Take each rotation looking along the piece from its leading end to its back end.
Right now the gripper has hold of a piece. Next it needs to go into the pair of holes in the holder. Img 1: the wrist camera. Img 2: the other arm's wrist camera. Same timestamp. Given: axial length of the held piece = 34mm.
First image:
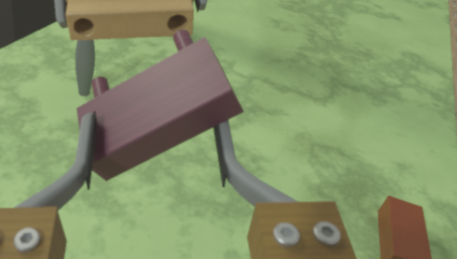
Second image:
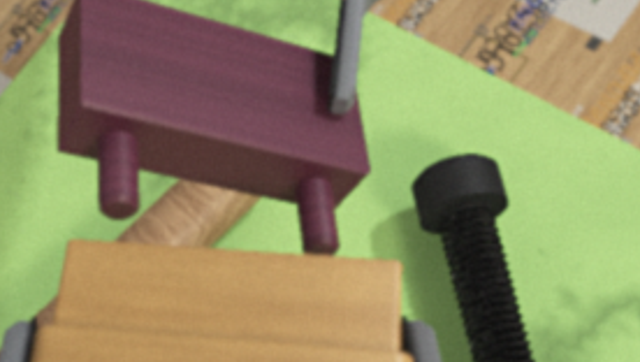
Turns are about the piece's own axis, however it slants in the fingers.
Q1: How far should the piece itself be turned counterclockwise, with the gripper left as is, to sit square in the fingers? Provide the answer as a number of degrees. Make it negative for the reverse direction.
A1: 27
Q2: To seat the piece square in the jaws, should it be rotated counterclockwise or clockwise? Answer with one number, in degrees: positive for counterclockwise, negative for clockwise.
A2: 27
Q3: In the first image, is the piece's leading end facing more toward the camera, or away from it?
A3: Away
